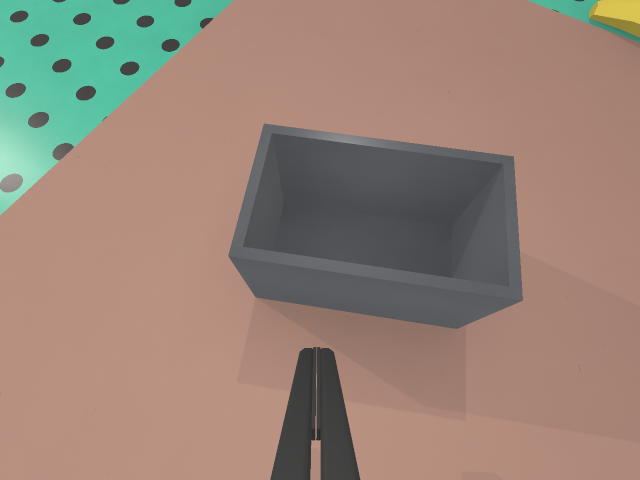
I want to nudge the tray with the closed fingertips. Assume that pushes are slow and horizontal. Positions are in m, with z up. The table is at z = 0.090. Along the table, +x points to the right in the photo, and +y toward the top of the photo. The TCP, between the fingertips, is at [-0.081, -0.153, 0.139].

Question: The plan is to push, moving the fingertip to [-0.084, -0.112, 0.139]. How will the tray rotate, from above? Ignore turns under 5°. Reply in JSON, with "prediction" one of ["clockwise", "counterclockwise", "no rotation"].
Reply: {"prediction": "clockwise"}
